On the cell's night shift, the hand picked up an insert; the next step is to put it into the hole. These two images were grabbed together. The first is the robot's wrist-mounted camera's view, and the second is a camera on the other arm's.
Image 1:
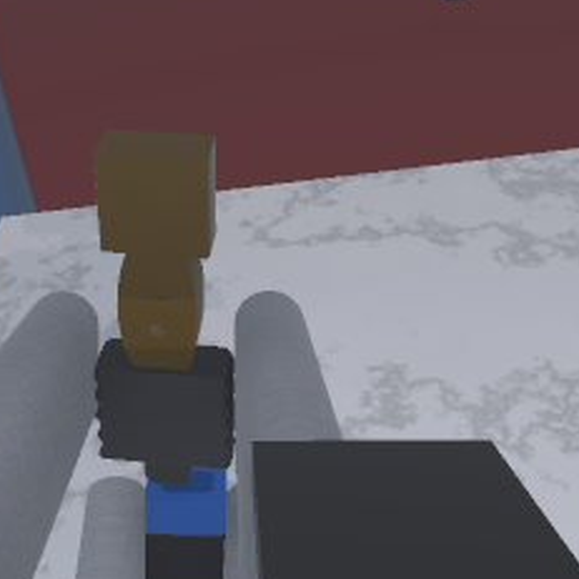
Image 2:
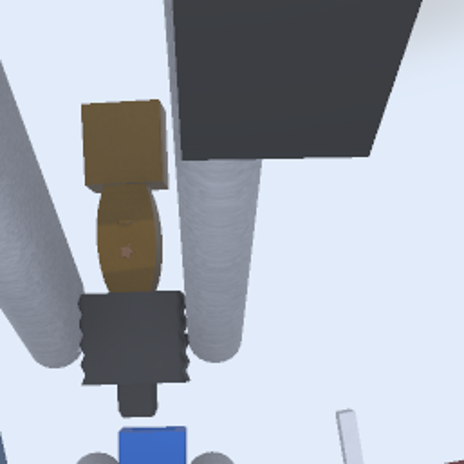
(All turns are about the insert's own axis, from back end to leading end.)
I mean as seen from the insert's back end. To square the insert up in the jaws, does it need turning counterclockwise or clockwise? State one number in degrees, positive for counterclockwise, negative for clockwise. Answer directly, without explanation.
+8
